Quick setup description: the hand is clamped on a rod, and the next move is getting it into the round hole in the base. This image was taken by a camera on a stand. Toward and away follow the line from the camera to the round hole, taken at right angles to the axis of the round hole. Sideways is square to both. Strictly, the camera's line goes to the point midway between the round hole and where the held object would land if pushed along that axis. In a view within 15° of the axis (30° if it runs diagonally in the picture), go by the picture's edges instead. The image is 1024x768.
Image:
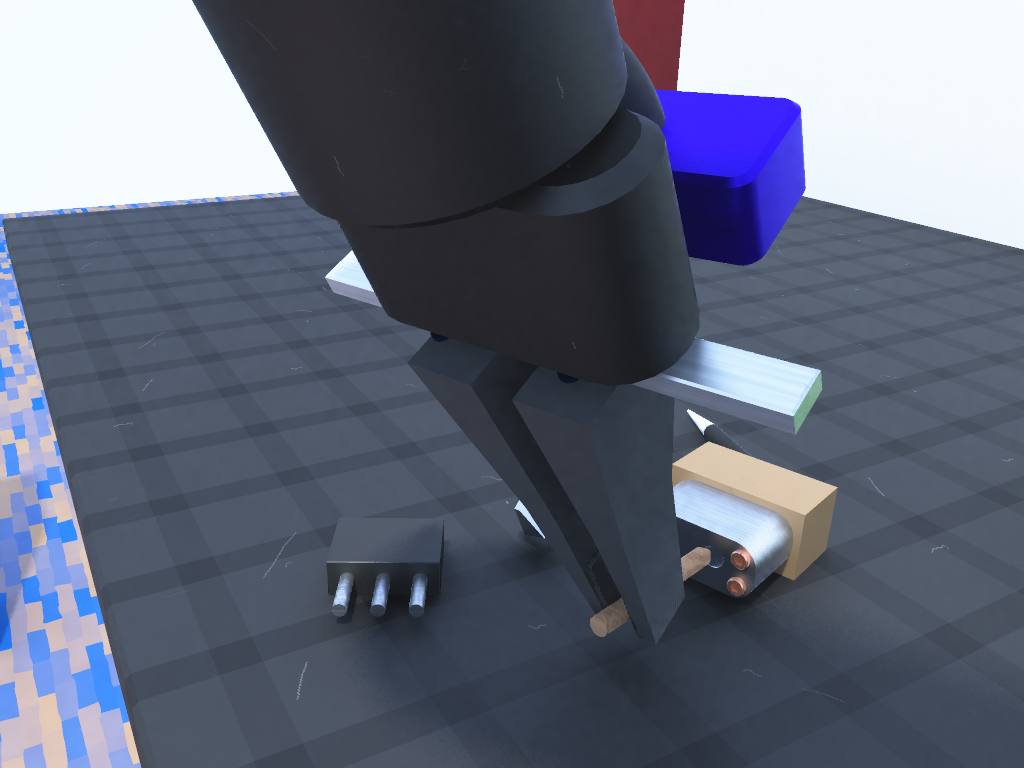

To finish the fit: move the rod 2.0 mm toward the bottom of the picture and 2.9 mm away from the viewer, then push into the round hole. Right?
Not yet. Tilt the rod's tail end 3 deg toward the bottom of the picture, pivoting on its tip. Then make that move, and push it straight in.
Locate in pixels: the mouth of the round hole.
(712, 556)
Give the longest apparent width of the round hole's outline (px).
24 px
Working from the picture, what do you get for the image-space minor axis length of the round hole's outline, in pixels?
17 px
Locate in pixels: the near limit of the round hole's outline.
(719, 551)
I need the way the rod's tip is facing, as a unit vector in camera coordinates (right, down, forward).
[0.71, -0.26, 0.66]
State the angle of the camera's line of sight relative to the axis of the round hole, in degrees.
41 deg
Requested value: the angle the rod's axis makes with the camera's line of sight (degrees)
43 deg
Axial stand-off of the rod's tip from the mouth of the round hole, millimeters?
3.5 mm
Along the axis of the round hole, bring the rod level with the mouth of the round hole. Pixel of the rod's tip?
(713, 547)
